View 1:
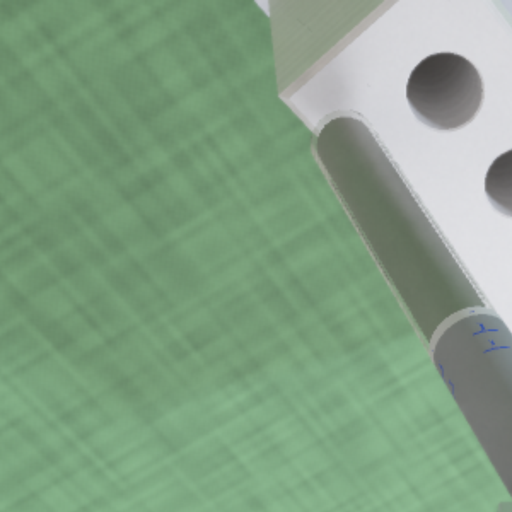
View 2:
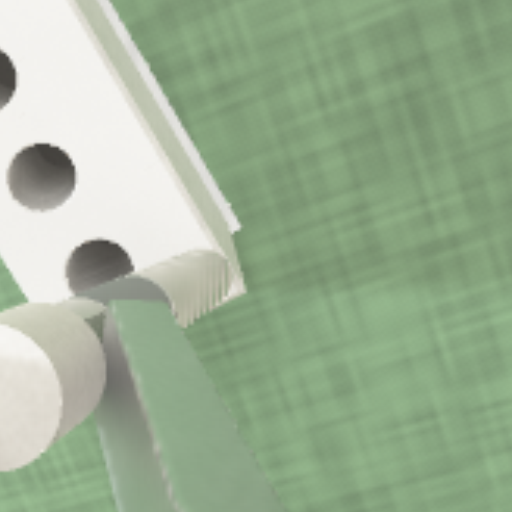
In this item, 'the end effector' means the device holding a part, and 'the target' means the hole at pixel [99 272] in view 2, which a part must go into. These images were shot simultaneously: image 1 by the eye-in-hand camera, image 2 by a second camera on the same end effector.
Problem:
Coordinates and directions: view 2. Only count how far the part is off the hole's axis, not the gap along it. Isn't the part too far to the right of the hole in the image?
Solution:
Yes

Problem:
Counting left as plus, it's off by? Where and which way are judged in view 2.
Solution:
-17.1 mm

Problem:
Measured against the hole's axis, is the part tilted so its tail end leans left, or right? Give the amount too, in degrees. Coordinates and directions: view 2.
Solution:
Left, 11°

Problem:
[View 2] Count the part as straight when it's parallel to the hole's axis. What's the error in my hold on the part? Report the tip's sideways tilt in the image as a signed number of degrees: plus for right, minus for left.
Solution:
11°

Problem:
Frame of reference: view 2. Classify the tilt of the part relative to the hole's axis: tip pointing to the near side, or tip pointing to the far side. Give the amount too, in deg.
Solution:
Far side, 10°

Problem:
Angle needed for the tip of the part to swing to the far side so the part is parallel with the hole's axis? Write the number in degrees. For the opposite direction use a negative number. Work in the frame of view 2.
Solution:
-10

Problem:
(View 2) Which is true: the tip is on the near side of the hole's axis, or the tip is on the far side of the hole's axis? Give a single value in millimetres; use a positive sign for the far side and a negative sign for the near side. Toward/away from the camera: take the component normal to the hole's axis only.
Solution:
-1.7
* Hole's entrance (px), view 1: (444, 92)
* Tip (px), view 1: (340, 138)
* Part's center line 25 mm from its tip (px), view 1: (396, 227)
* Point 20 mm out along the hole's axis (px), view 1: (465, 139)
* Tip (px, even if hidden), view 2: (201, 277)
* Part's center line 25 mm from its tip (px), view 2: (173, 293)
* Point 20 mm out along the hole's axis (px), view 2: (92, 305)
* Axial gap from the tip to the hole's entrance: 7.5 mm
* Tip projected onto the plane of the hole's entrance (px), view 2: (200, 266)
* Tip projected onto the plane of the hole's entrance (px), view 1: (337, 120)

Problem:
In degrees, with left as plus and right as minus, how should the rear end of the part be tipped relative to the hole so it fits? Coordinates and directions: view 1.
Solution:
+10°

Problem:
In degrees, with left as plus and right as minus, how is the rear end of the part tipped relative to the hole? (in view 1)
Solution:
-10°

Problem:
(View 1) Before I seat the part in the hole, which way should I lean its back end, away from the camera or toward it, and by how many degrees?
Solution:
Toward the camera, by 11 degrees.

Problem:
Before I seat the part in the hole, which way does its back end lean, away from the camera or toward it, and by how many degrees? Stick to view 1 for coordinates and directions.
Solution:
Away from the camera, by 11 degrees.
